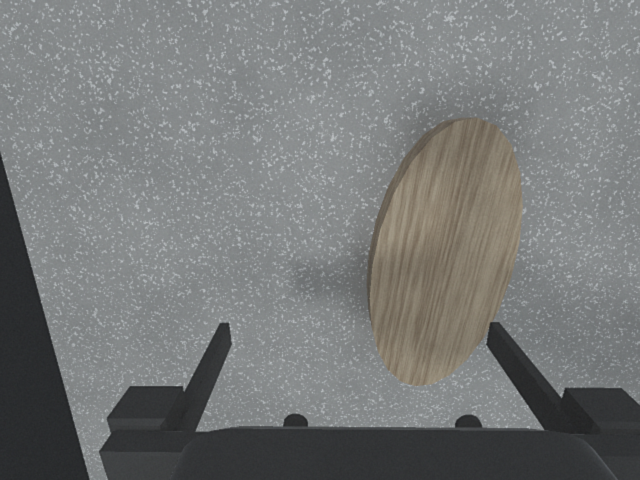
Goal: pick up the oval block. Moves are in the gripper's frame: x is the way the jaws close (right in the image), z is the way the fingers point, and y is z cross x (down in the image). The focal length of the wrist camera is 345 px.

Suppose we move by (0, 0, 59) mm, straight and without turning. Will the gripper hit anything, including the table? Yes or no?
Yes

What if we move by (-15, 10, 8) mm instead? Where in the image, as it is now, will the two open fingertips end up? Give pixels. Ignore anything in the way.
(200, 343) and (434, 343)

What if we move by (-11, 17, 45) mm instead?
(235, 308) and (419, 308)

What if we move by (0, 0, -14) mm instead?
(220, 357) and (505, 358)

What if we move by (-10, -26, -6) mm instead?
(187, 274) and (476, 273)
